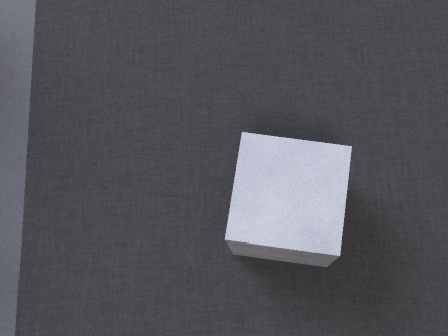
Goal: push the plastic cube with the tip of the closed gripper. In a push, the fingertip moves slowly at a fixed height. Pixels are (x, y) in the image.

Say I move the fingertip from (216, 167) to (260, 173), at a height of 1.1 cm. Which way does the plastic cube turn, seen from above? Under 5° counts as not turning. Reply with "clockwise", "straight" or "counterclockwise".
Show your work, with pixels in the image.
In the image, it goes mostly right.
The center of mass is at (287, 204). Projected to the push's height, it's at (286, 211).
The push's line passes above the center of mass.
Pushing right, above the center of mass, turns it clockwise.
Answer: clockwise
